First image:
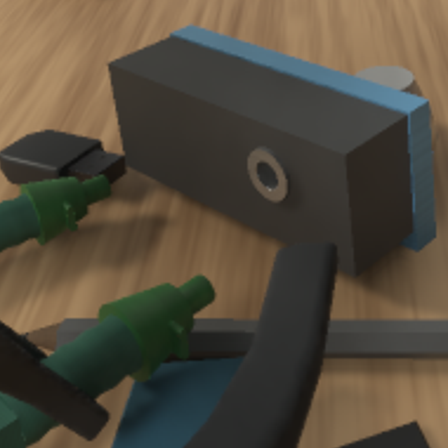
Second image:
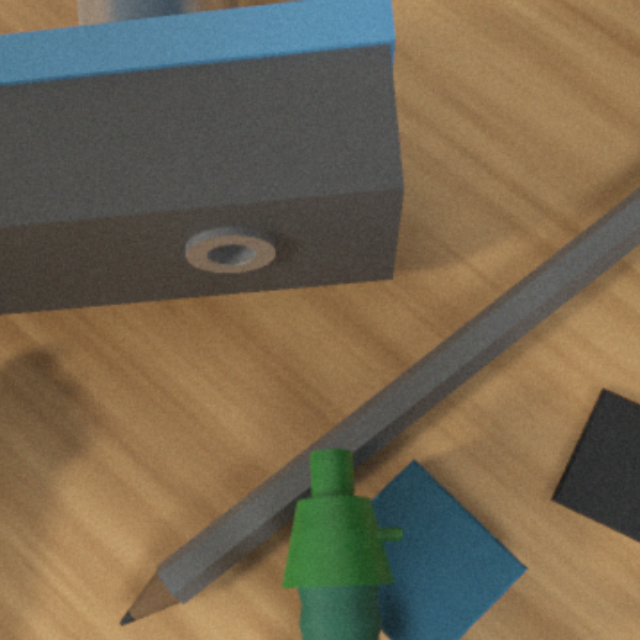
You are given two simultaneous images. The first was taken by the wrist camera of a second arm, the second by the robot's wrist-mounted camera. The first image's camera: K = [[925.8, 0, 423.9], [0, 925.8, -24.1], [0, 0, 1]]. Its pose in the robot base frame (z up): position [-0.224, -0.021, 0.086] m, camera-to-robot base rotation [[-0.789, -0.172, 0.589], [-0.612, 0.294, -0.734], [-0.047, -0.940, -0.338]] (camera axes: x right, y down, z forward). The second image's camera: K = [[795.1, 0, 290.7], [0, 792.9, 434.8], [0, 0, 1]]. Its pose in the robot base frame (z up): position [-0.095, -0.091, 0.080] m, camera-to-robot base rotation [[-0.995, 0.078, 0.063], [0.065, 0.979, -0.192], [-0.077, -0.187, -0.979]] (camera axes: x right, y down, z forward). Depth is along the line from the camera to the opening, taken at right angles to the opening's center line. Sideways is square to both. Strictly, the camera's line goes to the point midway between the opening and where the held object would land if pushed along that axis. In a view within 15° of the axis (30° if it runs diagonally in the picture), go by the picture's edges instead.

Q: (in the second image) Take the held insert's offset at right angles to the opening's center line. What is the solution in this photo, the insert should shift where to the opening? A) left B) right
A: A

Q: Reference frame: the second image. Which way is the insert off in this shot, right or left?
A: It's off to the right.

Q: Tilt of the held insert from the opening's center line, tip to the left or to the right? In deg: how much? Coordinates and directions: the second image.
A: 1 deg right

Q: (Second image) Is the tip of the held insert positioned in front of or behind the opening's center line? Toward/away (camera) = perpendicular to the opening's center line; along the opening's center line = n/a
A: Behind

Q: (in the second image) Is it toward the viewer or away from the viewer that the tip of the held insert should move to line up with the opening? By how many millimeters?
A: 5.7 mm toward
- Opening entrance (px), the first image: (266, 175)
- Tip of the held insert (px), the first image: (205, 287)
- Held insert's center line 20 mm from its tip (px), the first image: (117, 346)
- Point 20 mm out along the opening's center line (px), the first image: (196, 218)
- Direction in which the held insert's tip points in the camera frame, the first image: [0.63, -0.29, 0.72]
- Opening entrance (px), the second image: (231, 255)
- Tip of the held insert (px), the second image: (331, 452)
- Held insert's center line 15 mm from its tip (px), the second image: (336, 557)
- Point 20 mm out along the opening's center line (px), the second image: (238, 390)
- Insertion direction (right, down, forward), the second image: [-0.06, -0.98, 0.19]
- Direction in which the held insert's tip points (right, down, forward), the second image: [-0.04, -0.98, 0.19]
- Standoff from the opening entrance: 28.5 mm
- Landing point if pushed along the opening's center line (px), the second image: (316, 265)
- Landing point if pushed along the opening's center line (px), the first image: (307, 217)

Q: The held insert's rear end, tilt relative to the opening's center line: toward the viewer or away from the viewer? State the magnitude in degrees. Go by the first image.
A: 1 deg away

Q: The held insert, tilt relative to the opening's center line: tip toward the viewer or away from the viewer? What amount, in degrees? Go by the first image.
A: 1 deg toward
